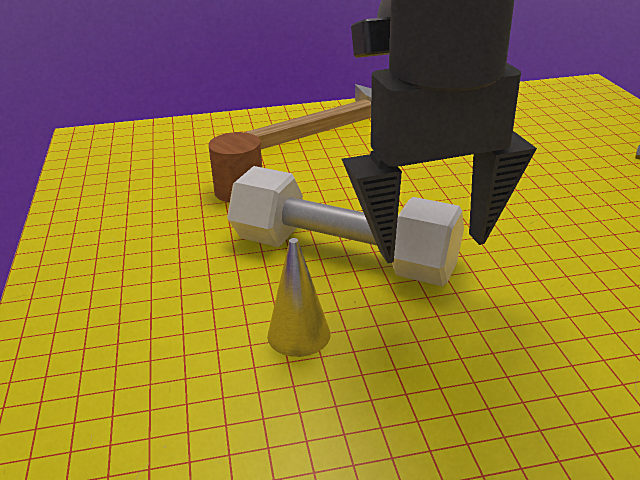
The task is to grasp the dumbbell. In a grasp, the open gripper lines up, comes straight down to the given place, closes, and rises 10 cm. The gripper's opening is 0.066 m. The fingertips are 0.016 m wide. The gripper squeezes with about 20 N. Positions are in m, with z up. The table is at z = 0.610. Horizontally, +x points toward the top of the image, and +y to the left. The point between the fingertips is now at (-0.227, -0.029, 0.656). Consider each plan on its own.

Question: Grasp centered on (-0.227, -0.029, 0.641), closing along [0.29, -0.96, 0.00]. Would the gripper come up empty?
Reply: Yes

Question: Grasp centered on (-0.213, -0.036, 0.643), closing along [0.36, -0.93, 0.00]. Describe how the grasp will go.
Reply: It slips out of the fingers as they lift.

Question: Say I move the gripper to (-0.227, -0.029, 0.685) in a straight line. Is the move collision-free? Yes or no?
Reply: Yes
